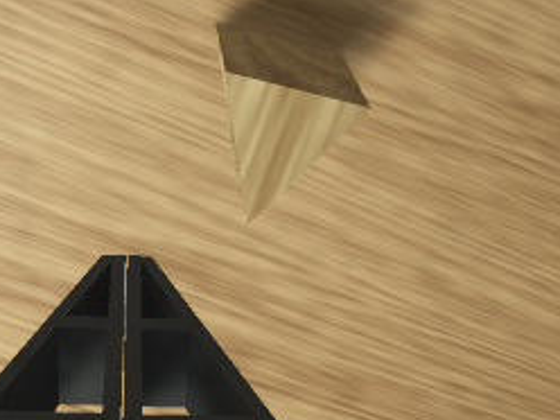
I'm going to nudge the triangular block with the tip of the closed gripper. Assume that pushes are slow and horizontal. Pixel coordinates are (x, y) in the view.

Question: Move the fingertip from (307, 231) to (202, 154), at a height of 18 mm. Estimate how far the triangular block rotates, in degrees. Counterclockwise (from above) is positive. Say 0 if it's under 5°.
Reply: -50
